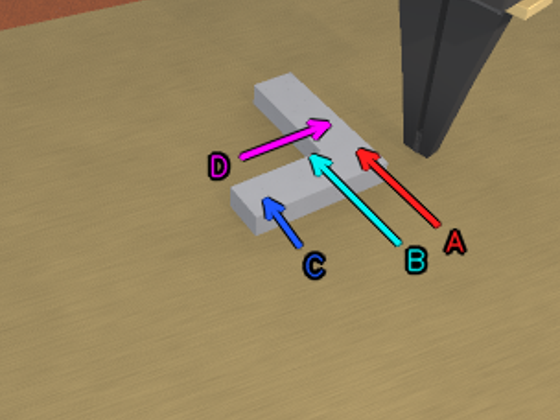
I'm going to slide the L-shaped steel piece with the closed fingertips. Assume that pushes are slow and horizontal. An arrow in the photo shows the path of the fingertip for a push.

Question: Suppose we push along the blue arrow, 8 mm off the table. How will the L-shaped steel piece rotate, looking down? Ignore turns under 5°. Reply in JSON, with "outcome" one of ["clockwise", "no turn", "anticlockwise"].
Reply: {"outcome": "clockwise"}
